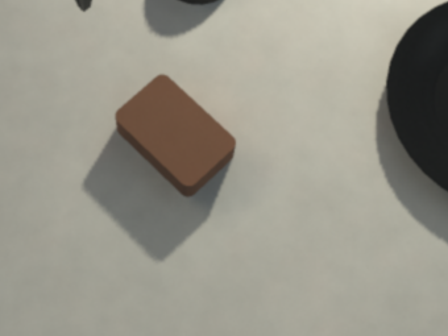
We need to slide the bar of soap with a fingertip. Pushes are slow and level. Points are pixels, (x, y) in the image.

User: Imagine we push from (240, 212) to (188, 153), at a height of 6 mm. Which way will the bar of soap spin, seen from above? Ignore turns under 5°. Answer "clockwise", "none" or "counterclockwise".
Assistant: none
